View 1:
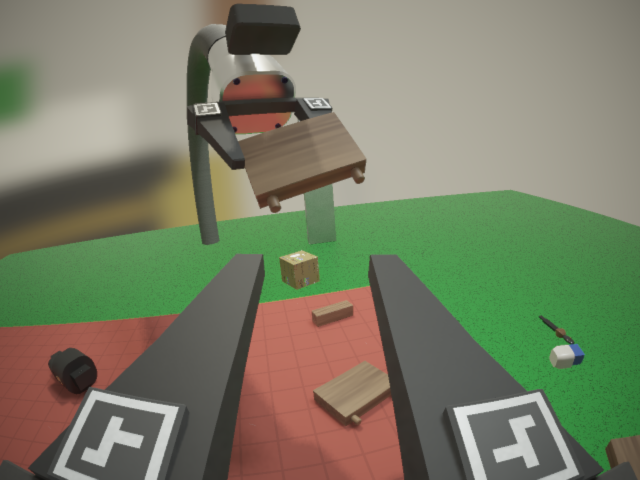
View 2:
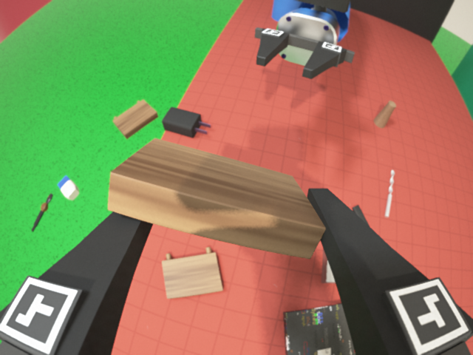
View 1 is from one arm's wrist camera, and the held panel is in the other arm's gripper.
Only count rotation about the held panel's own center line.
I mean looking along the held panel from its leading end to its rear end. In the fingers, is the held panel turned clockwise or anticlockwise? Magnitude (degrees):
16 degrees anticlockwise

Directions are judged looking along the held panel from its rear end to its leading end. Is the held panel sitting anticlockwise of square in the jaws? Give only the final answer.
No

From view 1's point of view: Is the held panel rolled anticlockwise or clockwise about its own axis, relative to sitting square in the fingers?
Anticlockwise

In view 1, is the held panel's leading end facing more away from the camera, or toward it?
Toward
